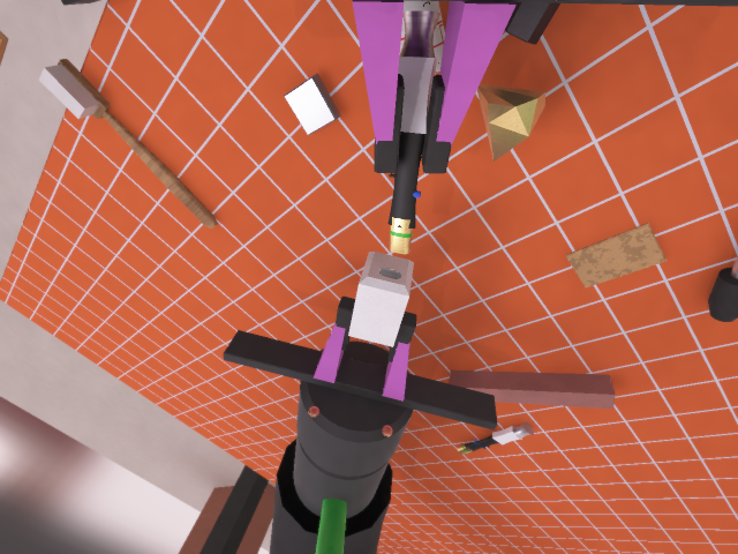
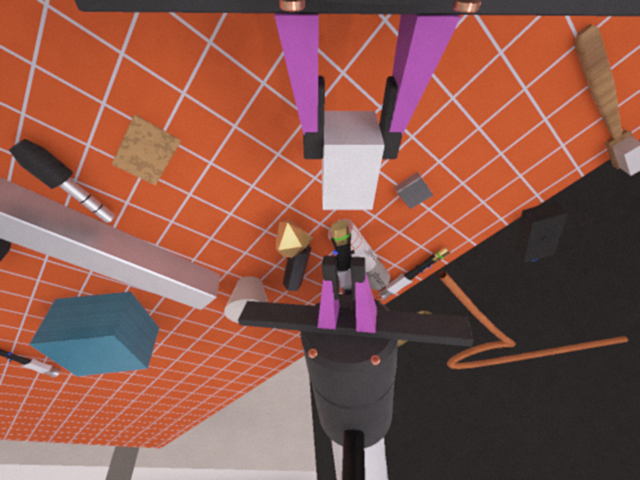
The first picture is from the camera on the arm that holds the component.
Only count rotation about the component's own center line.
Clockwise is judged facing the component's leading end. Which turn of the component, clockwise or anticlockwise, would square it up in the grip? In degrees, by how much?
23° clockwise
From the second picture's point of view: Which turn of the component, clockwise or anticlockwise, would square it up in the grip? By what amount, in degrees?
23° clockwise
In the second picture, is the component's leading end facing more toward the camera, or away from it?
Toward
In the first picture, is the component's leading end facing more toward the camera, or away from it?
Away
